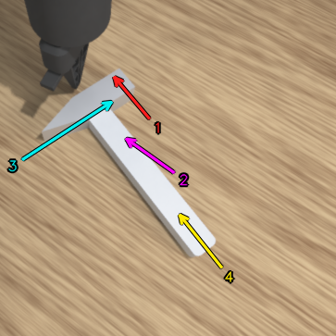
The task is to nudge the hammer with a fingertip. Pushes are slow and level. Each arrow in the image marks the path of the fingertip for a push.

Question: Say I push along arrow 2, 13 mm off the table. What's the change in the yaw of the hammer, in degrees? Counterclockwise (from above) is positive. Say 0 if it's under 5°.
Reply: -11
